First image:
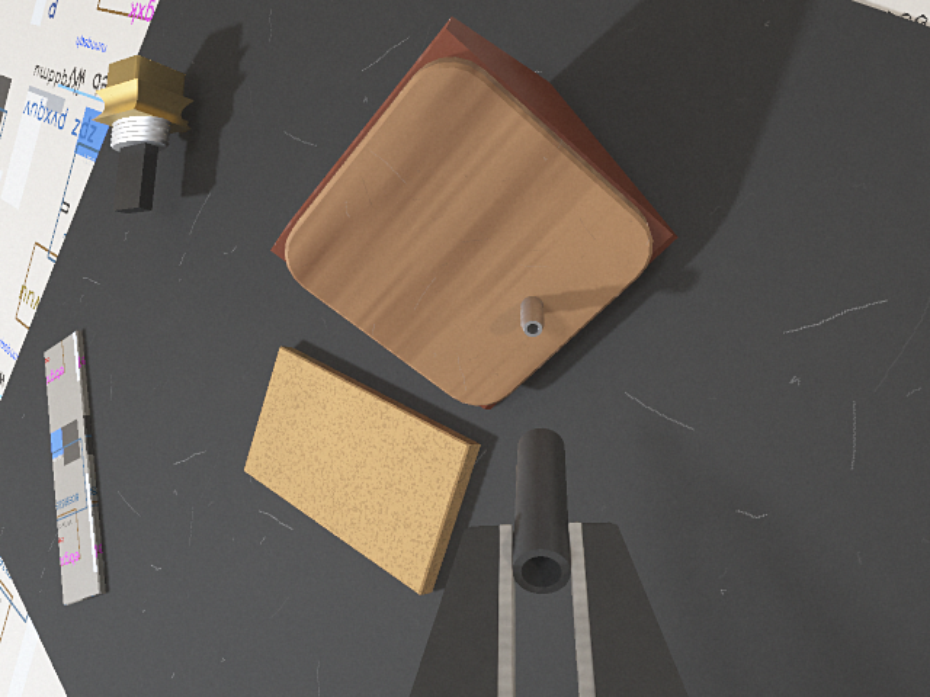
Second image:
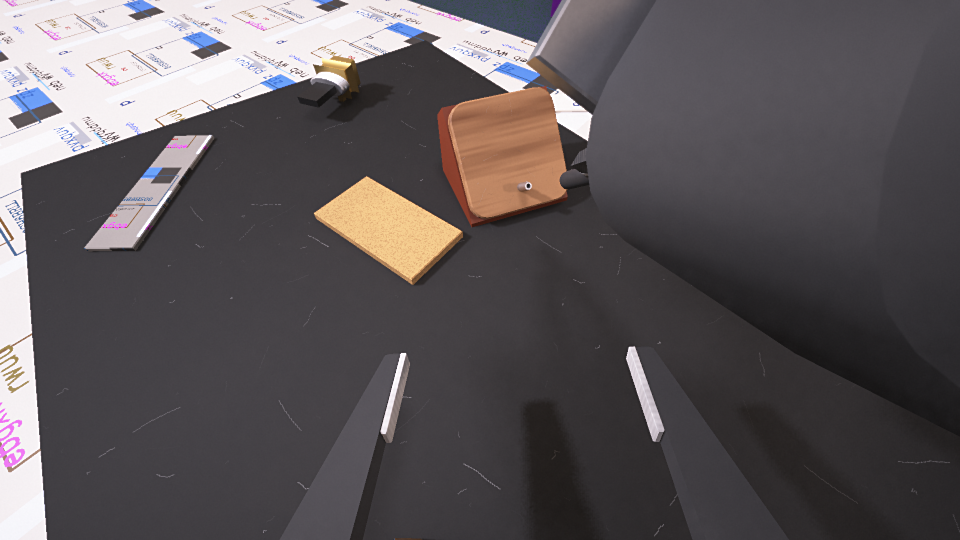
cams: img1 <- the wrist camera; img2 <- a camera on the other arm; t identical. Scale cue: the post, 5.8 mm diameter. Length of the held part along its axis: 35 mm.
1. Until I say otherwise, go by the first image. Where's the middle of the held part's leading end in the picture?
(541, 446)

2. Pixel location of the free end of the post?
(532, 328)

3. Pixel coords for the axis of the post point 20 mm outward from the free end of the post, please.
(534, 372)

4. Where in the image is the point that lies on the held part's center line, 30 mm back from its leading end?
(541, 551)

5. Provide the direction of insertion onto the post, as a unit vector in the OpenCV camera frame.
[0.06, -0.51, 0.86]

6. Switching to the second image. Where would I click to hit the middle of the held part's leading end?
(567, 180)

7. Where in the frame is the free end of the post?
(528, 186)

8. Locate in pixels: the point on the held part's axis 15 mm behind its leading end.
(583, 176)

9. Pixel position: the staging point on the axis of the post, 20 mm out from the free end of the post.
(541, 184)

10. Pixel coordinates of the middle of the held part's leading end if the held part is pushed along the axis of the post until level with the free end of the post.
(530, 186)

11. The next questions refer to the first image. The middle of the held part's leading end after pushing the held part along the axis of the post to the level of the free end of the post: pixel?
(536, 326)

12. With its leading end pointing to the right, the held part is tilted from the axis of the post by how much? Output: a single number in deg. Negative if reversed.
1

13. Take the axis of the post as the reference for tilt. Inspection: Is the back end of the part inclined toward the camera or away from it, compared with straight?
The back end is inclined 4° toward the camera.

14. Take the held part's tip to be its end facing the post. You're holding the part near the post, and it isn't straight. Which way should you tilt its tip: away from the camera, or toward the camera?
toward

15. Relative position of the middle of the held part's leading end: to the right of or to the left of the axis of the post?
right

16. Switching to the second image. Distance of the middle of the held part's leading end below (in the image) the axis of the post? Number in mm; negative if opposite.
0

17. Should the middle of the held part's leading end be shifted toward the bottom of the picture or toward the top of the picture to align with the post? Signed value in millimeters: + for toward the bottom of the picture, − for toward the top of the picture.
0
